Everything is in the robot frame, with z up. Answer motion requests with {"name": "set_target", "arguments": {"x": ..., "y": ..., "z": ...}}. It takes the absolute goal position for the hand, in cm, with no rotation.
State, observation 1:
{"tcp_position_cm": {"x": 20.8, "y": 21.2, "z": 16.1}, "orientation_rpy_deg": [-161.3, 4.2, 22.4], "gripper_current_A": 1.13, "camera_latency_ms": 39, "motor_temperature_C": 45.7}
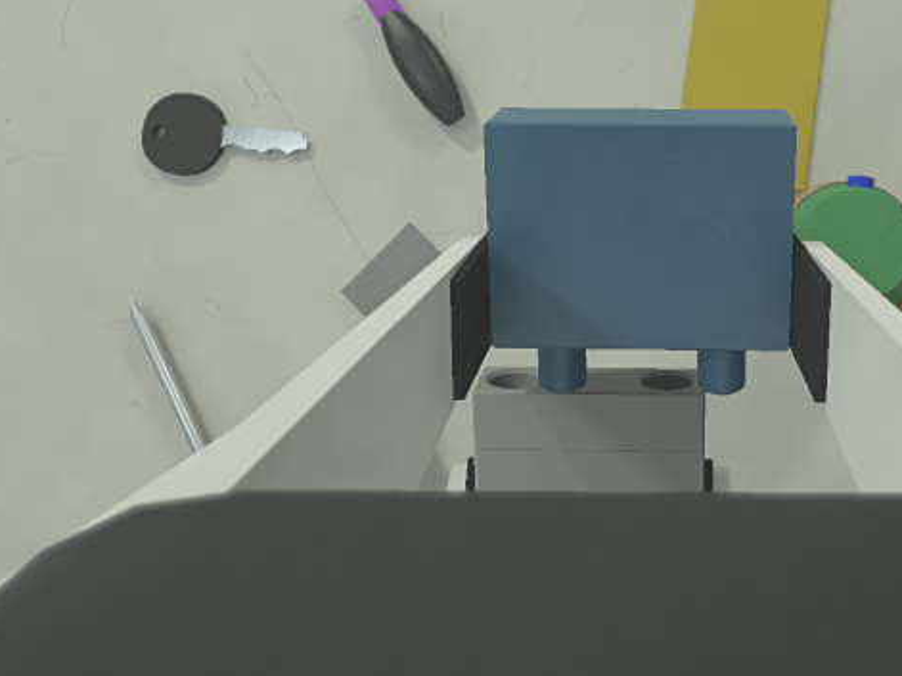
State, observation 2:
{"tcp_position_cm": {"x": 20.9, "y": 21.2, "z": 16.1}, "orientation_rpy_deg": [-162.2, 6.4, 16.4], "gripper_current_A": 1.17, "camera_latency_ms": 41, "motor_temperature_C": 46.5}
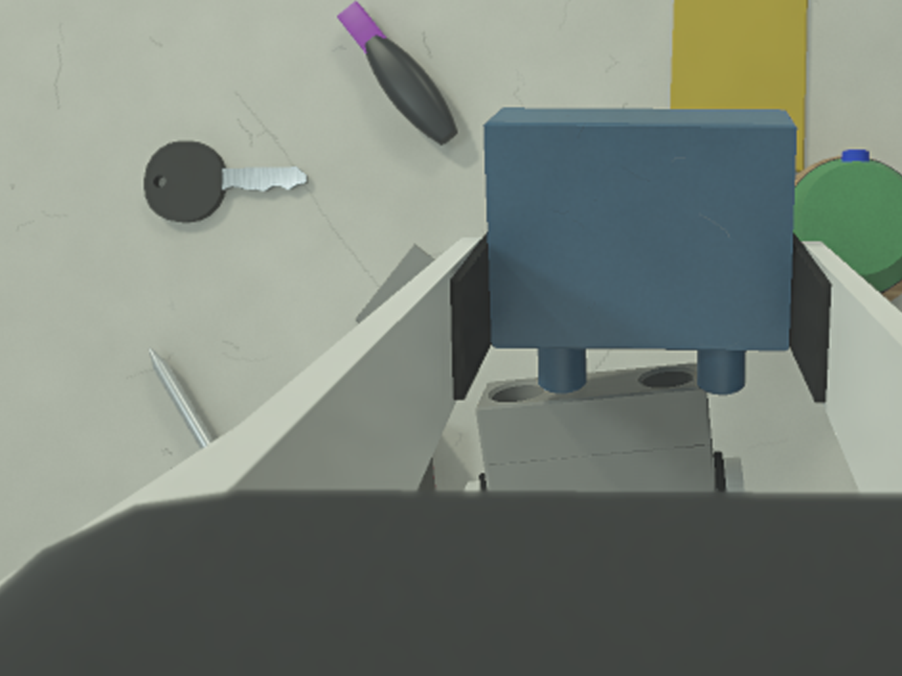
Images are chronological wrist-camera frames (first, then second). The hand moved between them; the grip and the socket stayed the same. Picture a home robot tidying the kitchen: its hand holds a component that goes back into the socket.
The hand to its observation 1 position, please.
{"name": "set_target", "arguments": {"x": 20.8, "y": 21.2, "z": 16.1}}
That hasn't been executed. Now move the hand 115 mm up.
{"name": "set_target", "arguments": {"x": 20.9, "y": 21.2, "z": 27.6}}
